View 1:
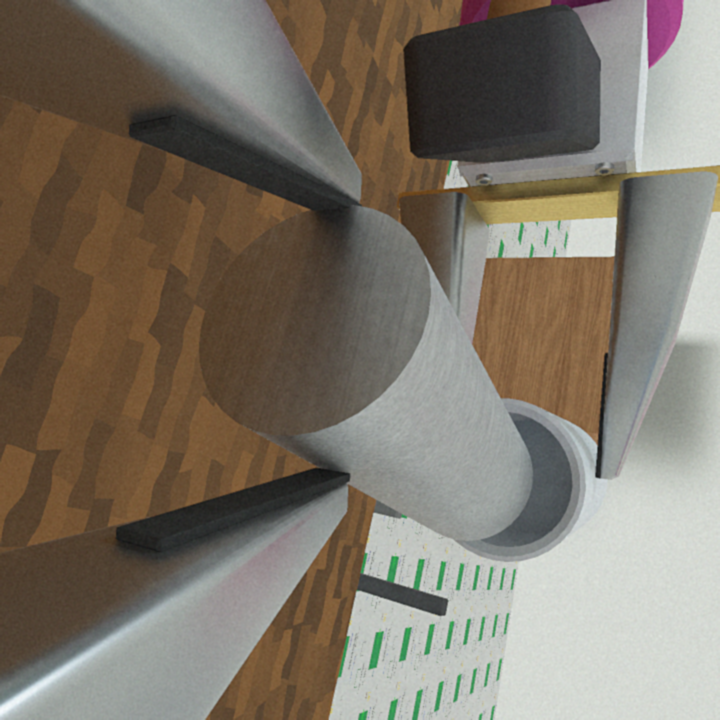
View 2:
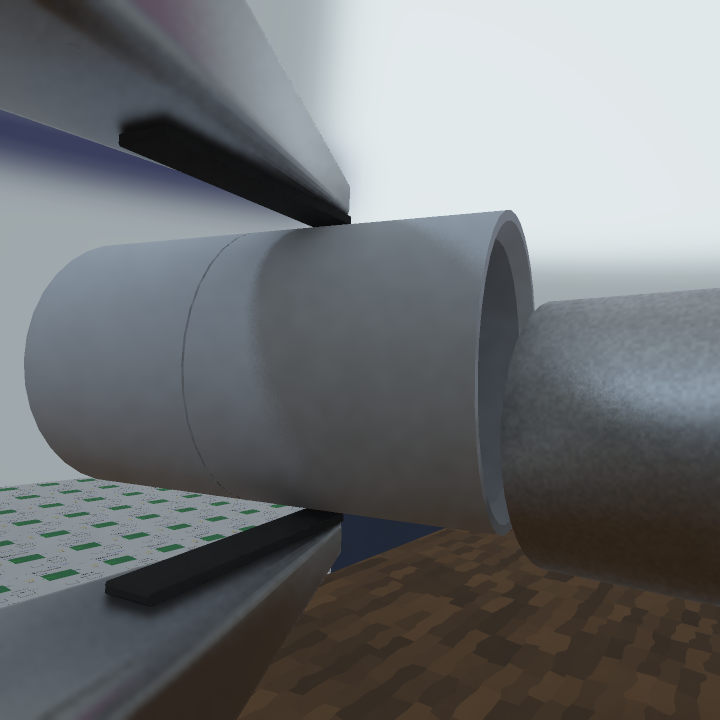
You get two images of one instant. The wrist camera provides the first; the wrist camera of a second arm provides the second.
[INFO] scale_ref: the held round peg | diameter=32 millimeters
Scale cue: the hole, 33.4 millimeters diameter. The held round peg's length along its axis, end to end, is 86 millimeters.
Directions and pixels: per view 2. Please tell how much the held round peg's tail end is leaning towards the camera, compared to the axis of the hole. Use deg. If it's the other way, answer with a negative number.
14
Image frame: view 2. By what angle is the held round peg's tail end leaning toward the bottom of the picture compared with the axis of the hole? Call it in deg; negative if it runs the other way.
-1
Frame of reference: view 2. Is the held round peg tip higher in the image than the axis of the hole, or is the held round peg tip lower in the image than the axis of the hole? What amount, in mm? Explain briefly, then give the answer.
Tip at (558, 432), hole at (512, 372)
Gap along the axis ≈ 5.7 mm
Pushed straight in, it lands at (511, 429)
Its miss has a component of 57.6 px toward the bottom of the picture
Scale that way ≈ 7.97 px/mm
Offset = 57.6 / 7.97 = 7.2 mm
So: Lower, 7.2 mm
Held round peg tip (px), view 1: (465, 473)
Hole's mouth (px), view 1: (500, 478)
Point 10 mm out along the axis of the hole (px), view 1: (490, 478)
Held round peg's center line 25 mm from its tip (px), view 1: (438, 445)
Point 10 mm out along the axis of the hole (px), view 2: (598, 374)
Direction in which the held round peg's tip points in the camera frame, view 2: [-0.78, 0.02, 0.63]
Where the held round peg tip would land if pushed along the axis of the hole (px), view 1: (472, 473)
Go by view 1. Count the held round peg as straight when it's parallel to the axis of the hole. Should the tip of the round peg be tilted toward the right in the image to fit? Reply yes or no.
yes
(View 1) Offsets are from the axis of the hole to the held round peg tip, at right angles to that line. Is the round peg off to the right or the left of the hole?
It's off to the left.
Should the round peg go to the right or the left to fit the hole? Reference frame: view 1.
It should go to the right.
